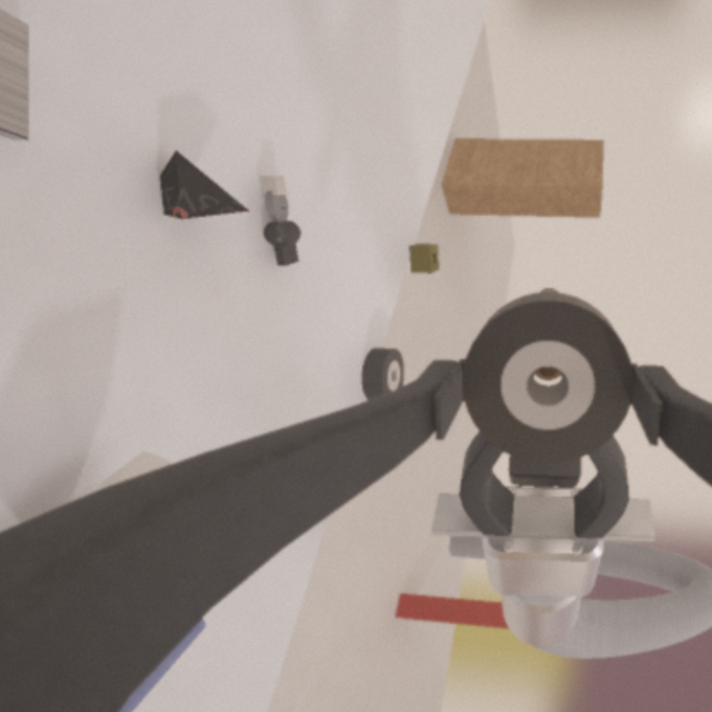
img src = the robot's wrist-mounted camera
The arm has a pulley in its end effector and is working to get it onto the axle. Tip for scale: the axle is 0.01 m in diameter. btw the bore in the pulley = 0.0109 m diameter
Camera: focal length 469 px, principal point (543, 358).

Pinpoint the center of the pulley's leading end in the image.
(548, 367)
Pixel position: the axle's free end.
(548, 366)
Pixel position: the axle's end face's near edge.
(548, 356)
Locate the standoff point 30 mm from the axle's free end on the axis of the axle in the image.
(547, 405)
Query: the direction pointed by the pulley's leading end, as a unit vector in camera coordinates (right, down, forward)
[0.02, -0.27, 0.96]
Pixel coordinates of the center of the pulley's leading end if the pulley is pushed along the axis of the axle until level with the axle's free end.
(548, 366)
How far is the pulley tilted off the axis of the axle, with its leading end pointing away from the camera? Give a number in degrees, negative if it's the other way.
0
